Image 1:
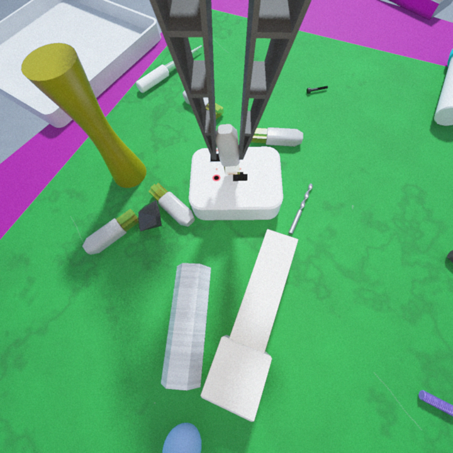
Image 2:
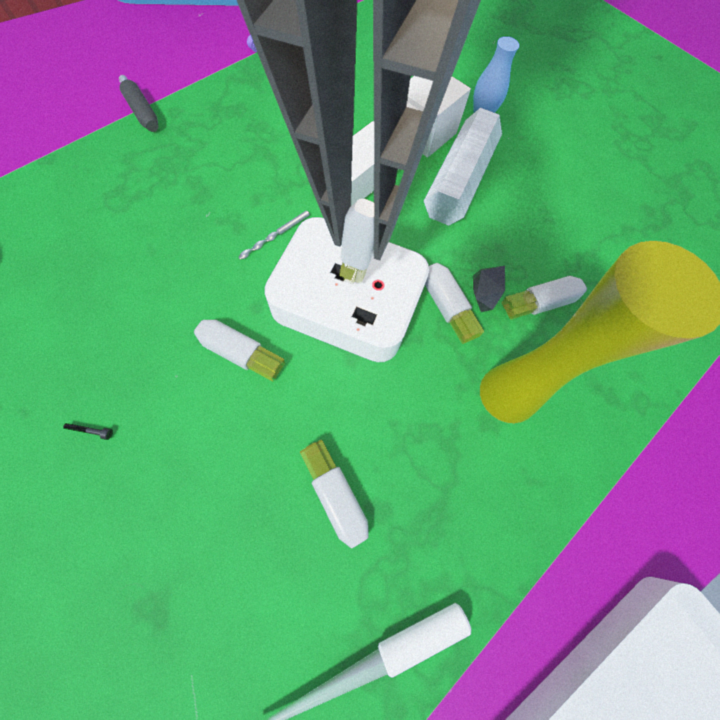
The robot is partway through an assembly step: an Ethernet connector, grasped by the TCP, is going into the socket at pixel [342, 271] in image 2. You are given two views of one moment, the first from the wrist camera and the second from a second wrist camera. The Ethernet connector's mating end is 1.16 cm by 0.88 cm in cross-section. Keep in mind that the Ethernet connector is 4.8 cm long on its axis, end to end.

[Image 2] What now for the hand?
Swing the Ethernet connector's tail end 4° left, pivoting on its tip. Shift the Ethernet connector 0.5 cm left and 0.5 cm farther from the camera. Then guide it straight in.
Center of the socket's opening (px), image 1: (240, 177)
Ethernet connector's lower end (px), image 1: (232, 171)
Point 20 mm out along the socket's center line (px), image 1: (240, 162)
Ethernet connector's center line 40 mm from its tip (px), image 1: (226, 137)
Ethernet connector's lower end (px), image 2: (352, 275)
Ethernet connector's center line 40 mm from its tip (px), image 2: (363, 221)
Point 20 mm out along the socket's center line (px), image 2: (343, 248)
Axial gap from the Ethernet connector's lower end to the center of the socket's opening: 0.5 cm
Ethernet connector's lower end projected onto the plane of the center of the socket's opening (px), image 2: (352, 280)
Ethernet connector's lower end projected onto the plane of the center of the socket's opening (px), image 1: (232, 174)
